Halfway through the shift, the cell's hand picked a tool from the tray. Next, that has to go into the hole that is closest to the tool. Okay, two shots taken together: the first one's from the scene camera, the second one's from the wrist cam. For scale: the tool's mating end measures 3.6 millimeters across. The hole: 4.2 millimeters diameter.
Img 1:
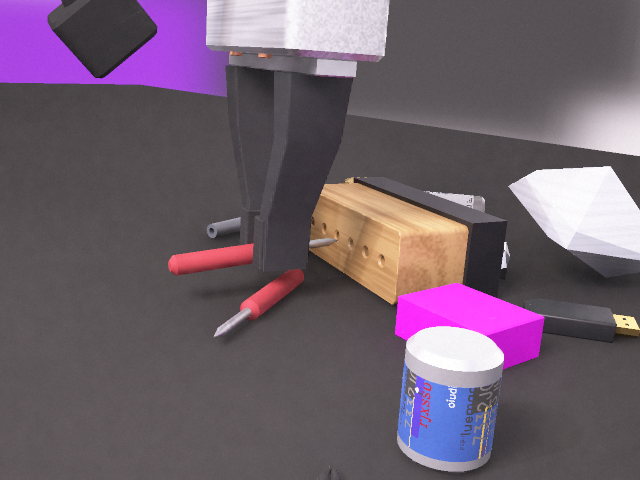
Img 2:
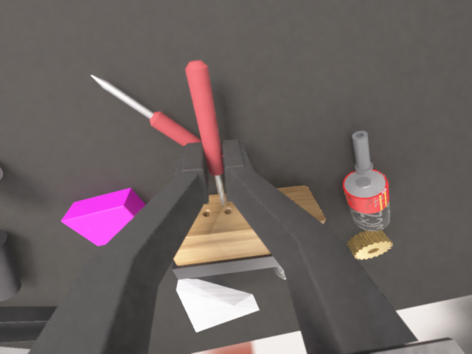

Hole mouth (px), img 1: (350, 243)
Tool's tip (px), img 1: (338, 240)
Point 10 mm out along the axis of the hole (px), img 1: (331, 245)
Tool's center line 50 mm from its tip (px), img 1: (235, 256)
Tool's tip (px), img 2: (223, 206)
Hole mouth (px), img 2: (228, 210)
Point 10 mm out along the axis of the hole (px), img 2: (227, 200)
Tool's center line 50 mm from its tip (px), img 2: (209, 132)
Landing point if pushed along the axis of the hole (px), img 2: (224, 214)
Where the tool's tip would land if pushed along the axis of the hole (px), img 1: (353, 239)
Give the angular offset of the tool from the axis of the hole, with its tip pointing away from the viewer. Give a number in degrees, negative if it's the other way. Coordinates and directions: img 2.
-3.0
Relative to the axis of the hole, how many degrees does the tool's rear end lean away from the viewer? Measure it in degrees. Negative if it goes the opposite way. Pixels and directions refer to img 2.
3.0
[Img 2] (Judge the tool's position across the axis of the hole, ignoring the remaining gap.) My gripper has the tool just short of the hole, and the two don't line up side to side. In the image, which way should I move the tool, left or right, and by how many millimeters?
Right, 2 mm
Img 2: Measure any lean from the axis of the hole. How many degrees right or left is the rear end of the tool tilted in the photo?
3.2° left.
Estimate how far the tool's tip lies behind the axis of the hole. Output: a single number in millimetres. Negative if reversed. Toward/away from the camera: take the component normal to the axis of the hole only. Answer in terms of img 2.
-3
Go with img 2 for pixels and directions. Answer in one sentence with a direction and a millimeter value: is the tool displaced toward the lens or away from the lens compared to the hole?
It is displaced 3 mm toward the lens.
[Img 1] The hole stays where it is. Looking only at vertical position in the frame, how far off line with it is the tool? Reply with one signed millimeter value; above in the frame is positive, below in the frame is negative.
+2 mm
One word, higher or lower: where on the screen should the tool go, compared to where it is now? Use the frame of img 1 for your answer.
lower
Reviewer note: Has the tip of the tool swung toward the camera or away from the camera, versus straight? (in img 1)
The tip has swung 2.2° away from the camera.
